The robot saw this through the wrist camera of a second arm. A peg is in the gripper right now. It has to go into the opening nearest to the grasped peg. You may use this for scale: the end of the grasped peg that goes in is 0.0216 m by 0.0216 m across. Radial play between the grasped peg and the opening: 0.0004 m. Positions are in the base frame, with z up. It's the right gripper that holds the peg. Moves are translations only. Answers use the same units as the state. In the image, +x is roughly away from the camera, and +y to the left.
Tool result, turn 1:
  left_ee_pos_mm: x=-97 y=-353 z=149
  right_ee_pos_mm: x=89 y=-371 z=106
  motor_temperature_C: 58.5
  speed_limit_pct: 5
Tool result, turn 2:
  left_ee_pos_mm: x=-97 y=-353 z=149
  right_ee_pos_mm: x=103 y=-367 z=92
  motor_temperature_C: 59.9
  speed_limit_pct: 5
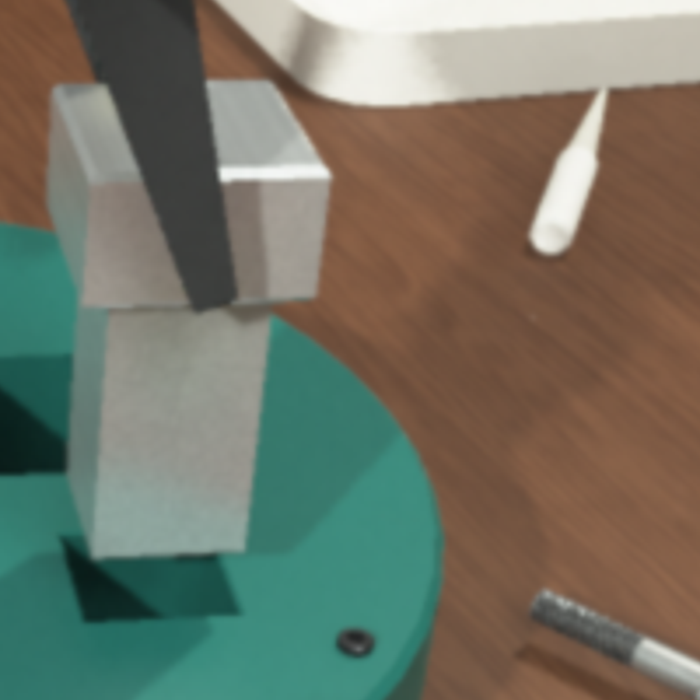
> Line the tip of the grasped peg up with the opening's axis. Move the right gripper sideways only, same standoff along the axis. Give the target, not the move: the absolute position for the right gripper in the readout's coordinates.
x=103 y=-367 z=92
